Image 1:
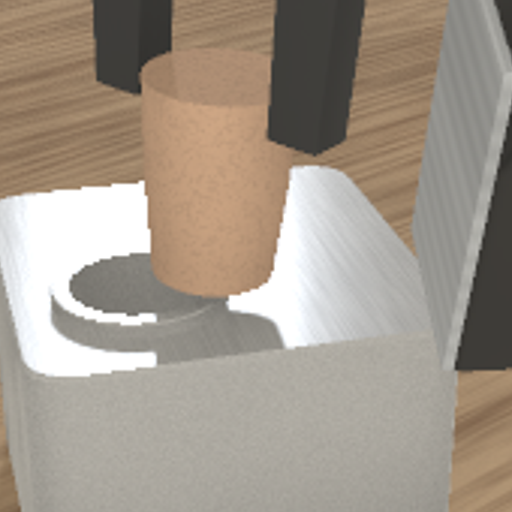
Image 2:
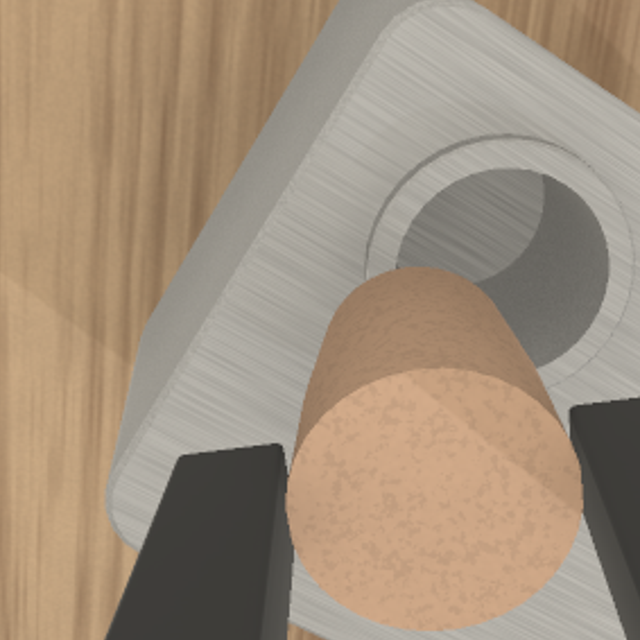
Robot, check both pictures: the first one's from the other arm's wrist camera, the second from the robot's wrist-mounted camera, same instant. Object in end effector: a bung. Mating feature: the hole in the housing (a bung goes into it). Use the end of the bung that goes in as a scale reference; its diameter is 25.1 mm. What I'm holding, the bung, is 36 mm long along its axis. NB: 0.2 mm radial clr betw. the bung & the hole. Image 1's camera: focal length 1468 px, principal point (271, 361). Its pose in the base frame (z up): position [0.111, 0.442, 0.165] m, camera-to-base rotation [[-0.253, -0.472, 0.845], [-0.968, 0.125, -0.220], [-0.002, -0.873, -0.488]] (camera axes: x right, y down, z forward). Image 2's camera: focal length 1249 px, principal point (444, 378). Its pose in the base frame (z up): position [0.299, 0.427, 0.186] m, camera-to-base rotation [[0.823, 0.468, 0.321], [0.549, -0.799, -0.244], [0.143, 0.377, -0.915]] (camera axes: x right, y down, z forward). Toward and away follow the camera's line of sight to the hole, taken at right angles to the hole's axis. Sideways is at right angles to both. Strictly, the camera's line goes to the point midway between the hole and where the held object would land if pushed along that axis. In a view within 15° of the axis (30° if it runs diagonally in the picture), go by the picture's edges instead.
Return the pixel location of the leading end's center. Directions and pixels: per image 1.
(212, 267)
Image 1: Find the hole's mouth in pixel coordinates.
(139, 282)
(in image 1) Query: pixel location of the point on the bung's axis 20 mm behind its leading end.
(217, 163)
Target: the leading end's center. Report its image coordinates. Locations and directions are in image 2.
(417, 355)
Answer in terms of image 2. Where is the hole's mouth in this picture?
(503, 275)
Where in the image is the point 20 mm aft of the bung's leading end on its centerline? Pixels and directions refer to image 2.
(426, 430)
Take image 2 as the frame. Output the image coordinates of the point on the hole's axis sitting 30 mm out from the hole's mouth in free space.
(562, 371)
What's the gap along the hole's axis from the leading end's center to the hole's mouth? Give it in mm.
4 mm
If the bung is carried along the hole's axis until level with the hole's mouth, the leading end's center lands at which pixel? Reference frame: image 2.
(413, 344)
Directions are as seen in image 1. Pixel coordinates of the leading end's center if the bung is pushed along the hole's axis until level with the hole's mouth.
(212, 285)
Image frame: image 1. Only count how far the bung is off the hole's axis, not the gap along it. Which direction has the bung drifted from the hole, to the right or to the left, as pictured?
It has drifted to the right.
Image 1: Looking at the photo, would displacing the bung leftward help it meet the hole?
Yes
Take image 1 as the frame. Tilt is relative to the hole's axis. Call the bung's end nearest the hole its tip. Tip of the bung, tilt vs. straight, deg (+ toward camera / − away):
-2.7°
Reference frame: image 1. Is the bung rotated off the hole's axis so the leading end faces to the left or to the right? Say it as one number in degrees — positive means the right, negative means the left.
-3.5
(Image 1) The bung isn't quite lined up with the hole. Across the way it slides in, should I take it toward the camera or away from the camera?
away
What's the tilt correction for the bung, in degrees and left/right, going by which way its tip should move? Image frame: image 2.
4.2° left
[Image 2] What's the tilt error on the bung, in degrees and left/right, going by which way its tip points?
4.2° right
